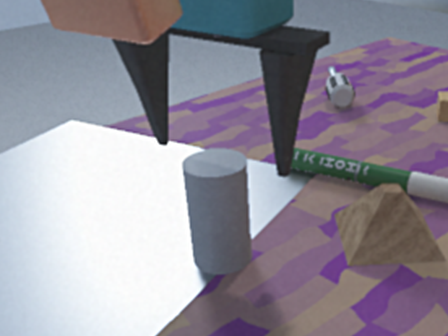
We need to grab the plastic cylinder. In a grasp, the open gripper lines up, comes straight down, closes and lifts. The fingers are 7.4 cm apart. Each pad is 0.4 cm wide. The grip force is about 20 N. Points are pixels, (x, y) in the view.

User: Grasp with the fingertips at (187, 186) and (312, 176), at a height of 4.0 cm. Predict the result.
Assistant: A finger catches its edge, and pushes it aside.
